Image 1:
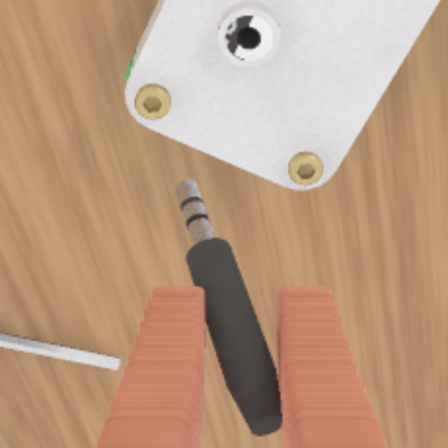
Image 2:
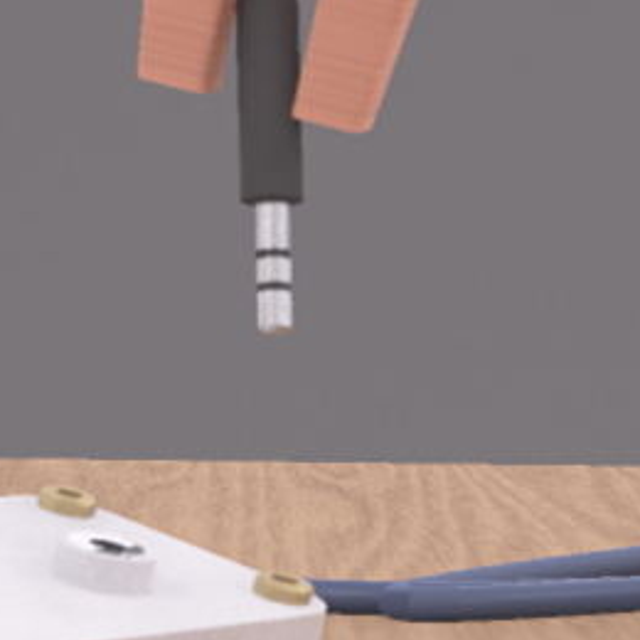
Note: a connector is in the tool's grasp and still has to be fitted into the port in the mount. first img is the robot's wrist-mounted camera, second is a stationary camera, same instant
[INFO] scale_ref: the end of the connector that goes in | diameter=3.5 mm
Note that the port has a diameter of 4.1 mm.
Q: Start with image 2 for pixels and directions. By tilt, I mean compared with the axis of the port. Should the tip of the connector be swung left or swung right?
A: It should be swung left.

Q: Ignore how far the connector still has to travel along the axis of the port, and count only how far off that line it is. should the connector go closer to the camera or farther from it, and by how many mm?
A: closer to the camera, 13.2 mm

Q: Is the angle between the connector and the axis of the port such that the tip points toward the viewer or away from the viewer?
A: toward

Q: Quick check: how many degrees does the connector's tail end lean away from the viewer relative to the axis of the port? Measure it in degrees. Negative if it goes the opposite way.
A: 20

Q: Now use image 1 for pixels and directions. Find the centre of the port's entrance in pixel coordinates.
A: (249, 38)

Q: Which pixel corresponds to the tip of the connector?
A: (184, 185)

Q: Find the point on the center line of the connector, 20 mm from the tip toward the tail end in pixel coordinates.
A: (219, 286)

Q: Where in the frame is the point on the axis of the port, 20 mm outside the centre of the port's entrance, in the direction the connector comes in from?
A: (250, 85)

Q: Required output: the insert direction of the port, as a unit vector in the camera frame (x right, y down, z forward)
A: [0.00, -0.46, 0.89]

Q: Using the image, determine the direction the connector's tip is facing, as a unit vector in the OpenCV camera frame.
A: [-0.28, -0.67, 0.68]

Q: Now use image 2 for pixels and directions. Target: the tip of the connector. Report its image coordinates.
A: (275, 332)

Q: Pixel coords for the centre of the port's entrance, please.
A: (107, 545)

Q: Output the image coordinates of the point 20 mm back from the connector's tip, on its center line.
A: (270, 144)

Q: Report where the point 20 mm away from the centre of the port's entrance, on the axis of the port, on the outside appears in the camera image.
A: (146, 358)

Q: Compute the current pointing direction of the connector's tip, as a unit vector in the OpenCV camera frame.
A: [0.03, 1.00, -0.04]

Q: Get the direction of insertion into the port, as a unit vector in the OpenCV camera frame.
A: [-0.23, 0.94, 0.27]

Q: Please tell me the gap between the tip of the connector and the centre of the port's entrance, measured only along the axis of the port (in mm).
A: 23.1

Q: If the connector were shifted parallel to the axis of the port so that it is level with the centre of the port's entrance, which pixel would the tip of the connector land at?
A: (229, 541)

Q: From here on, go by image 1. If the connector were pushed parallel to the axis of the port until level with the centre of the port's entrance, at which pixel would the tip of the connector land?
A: (192, 120)

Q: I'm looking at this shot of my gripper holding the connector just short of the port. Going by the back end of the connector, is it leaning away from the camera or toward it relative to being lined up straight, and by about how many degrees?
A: Away from the camera, 16°
